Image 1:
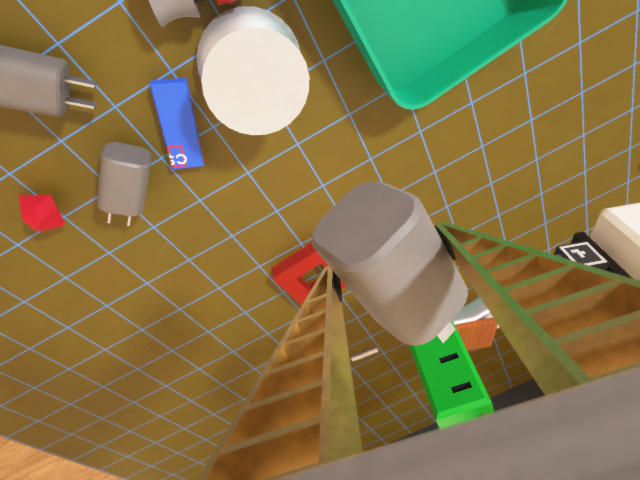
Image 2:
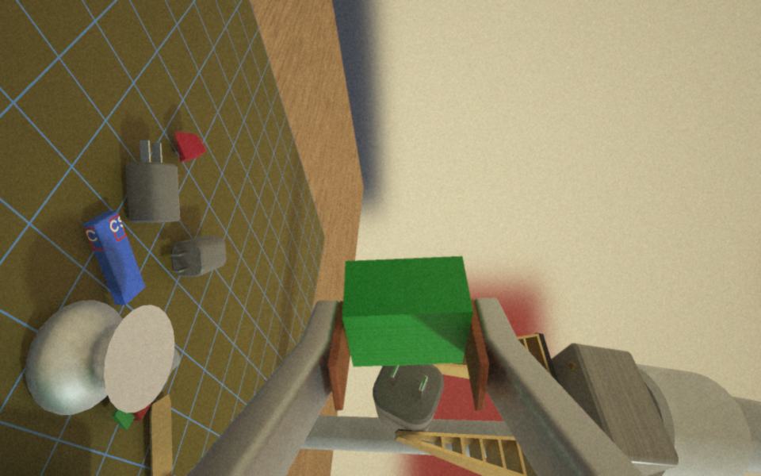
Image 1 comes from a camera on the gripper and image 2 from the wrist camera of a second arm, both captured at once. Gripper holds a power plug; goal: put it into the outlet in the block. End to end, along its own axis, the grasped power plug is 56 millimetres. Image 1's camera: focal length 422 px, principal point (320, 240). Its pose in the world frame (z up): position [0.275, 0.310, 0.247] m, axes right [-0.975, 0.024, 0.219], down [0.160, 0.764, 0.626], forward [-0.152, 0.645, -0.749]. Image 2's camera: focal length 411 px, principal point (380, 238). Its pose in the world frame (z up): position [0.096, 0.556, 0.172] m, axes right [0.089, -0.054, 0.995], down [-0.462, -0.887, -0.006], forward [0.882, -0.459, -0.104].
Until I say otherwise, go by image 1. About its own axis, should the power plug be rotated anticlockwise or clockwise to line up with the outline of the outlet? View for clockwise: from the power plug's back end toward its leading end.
clockwise

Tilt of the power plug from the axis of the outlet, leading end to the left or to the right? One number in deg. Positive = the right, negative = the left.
9

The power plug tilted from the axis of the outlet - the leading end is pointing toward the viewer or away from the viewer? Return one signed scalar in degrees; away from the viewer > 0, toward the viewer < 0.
0

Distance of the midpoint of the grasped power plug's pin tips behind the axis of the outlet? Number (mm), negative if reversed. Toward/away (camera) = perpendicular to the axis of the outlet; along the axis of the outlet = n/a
3.0

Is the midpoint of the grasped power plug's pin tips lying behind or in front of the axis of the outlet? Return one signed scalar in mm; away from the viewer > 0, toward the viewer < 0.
3.0

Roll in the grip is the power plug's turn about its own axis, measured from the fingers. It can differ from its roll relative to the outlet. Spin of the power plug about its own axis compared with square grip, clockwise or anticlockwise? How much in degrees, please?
27° anticlockwise

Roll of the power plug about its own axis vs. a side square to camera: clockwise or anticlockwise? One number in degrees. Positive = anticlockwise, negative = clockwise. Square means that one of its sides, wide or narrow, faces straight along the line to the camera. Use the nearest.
17
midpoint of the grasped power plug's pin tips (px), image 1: (434, 325)
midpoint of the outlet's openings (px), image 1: (454, 372)
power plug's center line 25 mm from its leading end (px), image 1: (406, 285)
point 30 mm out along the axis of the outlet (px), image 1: (440, 328)
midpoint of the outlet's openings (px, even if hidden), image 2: (418, 346)
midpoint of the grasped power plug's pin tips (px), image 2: (409, 376)
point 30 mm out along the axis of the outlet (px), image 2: (416, 381)
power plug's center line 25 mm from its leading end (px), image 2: (408, 390)
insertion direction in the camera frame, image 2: [-0.05, -0.67, -0.74]
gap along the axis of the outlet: 28.1 mm
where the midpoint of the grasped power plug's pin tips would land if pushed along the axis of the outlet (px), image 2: (409, 342)
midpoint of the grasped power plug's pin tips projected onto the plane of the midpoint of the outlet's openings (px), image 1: (448, 366)
